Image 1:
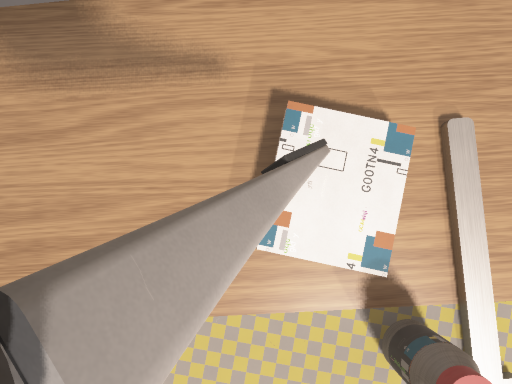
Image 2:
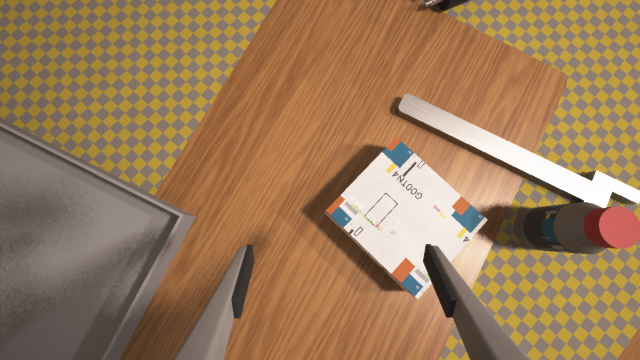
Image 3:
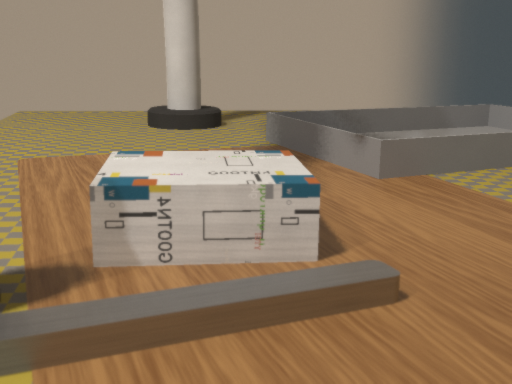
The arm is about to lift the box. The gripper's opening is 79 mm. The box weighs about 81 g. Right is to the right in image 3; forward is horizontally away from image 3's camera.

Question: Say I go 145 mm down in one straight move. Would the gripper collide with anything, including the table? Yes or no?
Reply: Yes
